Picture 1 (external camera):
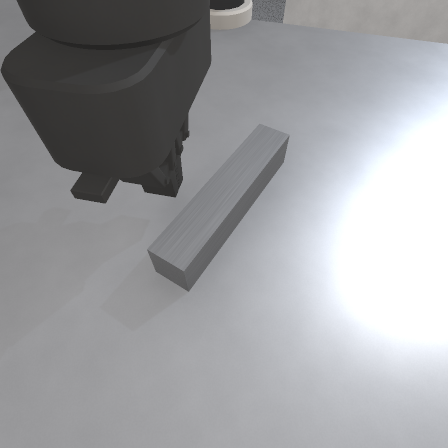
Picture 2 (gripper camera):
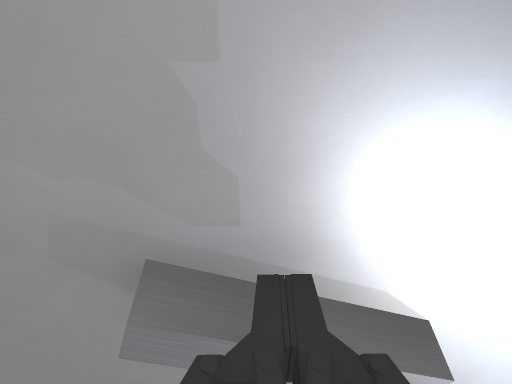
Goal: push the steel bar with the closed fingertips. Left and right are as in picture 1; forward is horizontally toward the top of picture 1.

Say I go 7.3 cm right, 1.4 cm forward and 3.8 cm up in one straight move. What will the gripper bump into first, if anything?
Nothing
